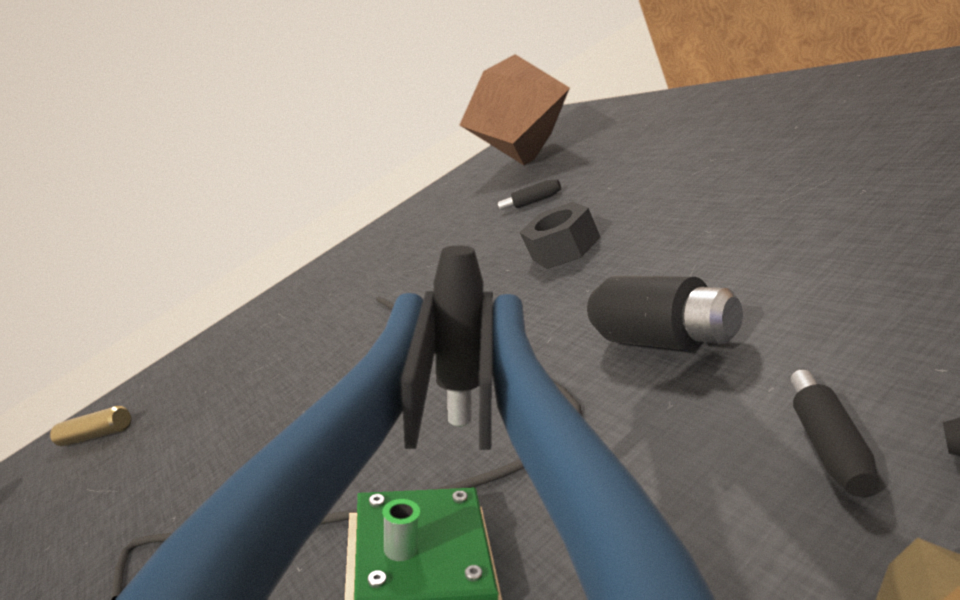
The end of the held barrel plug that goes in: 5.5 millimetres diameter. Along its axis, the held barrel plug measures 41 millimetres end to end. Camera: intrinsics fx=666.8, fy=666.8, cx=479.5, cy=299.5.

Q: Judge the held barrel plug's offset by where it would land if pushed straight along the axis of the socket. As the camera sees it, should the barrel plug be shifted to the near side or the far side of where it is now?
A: the far side

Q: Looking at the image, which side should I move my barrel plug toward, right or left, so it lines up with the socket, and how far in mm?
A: Left, 13.3 mm

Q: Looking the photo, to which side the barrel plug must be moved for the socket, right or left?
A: Left

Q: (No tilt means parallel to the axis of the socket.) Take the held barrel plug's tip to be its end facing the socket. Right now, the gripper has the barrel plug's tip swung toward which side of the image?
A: Right
